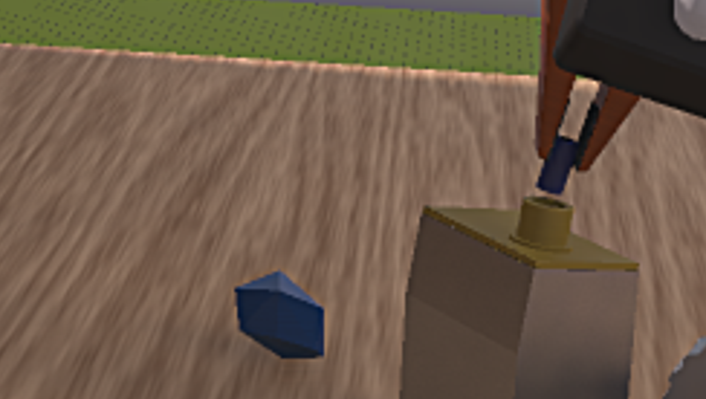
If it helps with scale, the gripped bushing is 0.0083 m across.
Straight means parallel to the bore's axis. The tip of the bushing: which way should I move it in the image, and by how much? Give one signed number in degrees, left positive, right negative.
-8°
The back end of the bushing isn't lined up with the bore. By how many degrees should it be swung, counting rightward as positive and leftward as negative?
-8°
